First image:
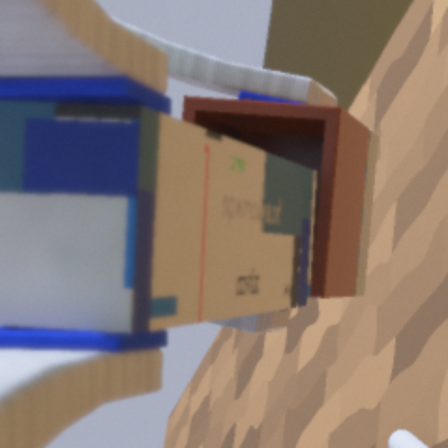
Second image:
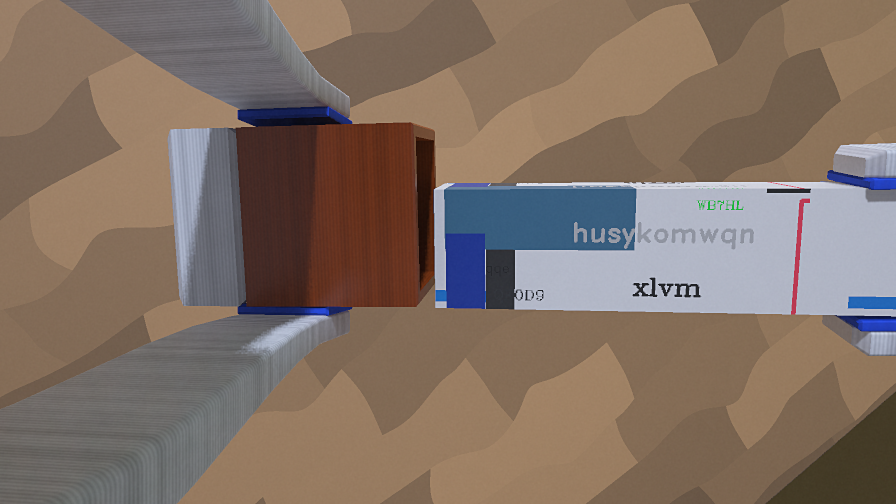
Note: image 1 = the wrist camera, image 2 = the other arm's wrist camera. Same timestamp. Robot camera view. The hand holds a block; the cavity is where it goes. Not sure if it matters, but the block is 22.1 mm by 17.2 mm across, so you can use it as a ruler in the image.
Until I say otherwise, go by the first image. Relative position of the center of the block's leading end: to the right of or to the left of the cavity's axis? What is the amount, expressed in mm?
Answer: 2 mm right
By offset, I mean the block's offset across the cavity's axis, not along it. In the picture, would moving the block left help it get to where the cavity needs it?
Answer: Yes
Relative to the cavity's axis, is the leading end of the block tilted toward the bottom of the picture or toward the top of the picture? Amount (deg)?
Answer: 1 degree up
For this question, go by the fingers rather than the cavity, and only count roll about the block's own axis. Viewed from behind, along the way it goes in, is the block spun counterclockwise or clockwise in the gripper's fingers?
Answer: clockwise
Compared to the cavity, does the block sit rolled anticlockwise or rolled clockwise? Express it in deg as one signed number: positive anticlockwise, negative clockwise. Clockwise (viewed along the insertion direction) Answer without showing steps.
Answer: 2
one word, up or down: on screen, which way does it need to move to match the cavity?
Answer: up
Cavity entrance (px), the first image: x=253, y=196
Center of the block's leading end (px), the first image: x=261, y=235
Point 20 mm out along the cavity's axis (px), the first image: x=221, y=187
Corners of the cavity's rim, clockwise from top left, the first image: x=195, y=109, x=325, y=119, x=311, y=283, x=181, y=271
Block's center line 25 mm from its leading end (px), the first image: x=221, y=231
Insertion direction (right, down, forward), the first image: [0.13, -0.01, 0.99]
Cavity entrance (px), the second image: x=427, y=210
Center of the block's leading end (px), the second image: x=440, y=242
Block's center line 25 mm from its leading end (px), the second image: x=569, y=243
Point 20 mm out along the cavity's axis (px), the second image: x=532, y=209
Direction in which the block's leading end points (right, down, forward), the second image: [-0.99, -0.01, 0.12]
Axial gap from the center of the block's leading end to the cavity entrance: 2 mm
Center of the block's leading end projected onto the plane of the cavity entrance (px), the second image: x=430, y=242
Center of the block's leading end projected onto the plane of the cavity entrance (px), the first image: x=264, y=236
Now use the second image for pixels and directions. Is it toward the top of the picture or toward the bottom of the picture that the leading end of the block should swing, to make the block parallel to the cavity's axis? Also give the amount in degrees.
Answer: 1 degree down
